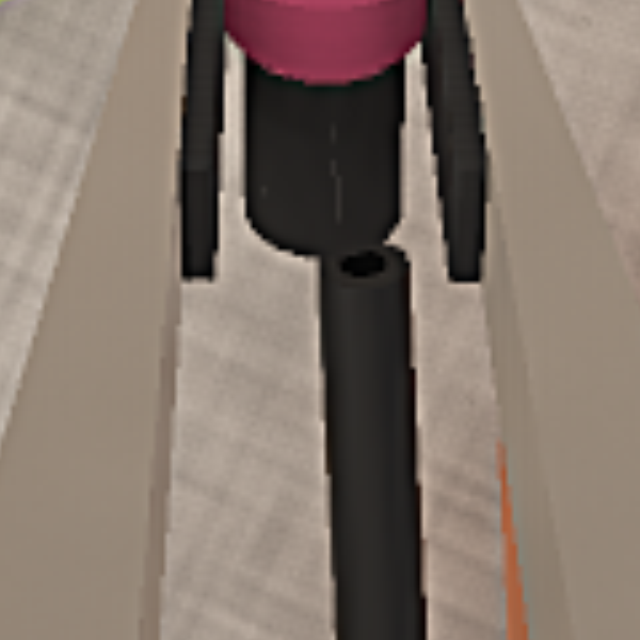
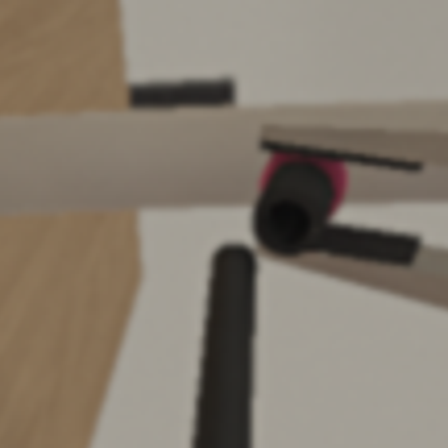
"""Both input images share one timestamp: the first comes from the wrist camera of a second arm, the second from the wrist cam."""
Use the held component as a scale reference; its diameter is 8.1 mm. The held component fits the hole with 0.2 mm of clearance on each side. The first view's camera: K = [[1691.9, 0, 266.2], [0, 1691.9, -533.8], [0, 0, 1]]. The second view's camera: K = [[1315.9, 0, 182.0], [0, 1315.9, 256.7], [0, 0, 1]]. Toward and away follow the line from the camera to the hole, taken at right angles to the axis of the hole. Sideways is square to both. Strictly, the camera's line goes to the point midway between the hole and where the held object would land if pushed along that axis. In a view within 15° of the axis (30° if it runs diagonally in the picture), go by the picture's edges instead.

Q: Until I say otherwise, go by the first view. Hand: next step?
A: Swing the held component's tail end 3° left and 10° away from the camera, pivoting on its tip. Move the held component 3.3 mm left and 7.0 mm towards the camera. Then push it straight in.
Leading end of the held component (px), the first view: (362, 263)
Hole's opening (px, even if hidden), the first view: (323, 205)
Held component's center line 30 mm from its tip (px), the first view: (379, 594)
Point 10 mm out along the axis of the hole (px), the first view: (322, 311)
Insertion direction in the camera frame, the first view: [0.00, -0.97, -0.23]
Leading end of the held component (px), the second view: (234, 263)
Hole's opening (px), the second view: (286, 223)
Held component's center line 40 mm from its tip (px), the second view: (225, 395)
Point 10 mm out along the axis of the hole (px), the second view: (277, 245)
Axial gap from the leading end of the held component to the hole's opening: 10.9 mm
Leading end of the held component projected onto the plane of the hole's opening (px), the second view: (246, 238)
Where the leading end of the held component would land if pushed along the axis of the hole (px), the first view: (364, 151)
